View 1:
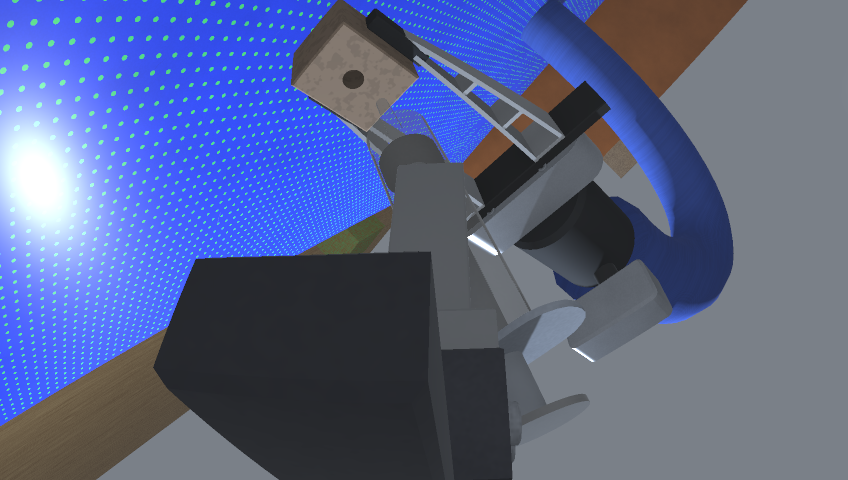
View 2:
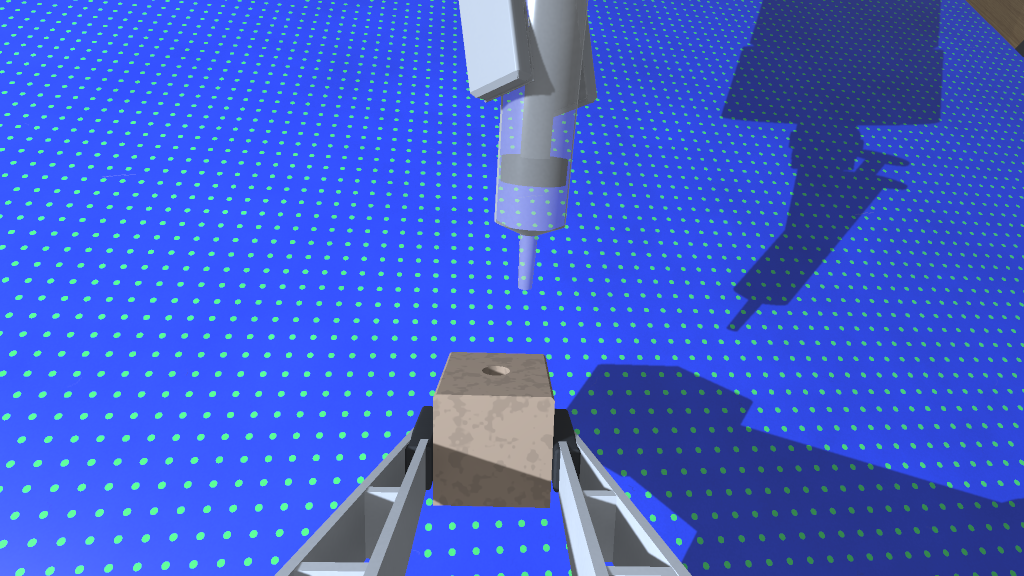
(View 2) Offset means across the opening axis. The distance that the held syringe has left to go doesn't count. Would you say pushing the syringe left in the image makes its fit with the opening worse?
No

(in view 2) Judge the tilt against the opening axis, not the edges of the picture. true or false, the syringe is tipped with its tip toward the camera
false

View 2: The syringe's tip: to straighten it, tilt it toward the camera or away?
Toward, by 8.3°.

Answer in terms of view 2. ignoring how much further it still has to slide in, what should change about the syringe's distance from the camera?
make it farther

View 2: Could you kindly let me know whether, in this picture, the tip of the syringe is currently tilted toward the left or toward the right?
The tip is tilted toward the left.
